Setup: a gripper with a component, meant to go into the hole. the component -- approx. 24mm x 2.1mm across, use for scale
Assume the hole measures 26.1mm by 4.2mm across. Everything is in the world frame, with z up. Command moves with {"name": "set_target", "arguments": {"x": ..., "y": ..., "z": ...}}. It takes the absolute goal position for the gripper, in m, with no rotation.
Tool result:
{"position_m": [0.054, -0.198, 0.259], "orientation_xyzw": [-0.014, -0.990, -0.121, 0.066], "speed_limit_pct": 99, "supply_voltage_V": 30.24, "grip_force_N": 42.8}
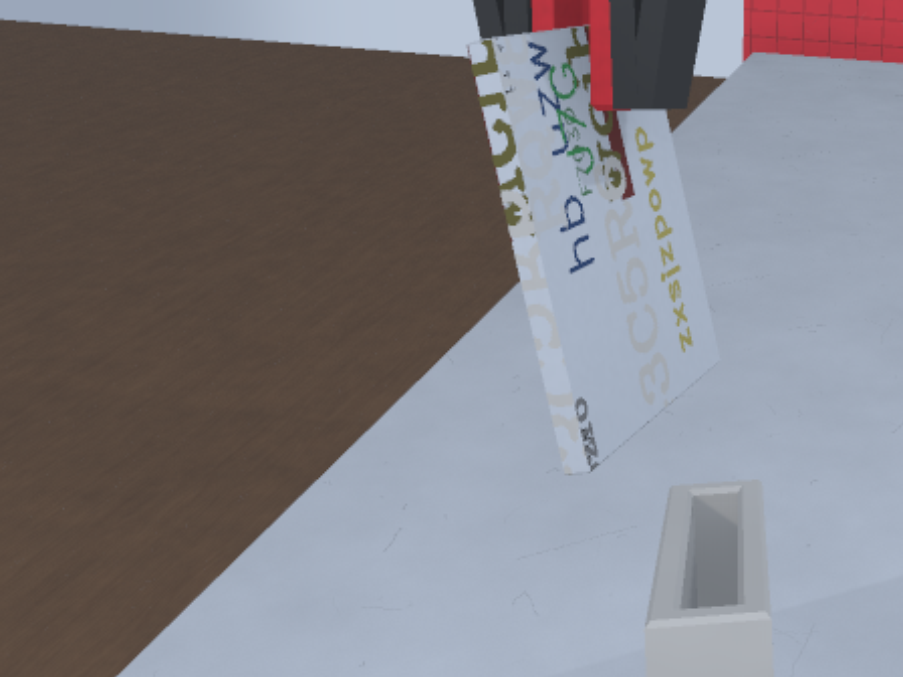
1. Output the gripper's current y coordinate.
-0.198
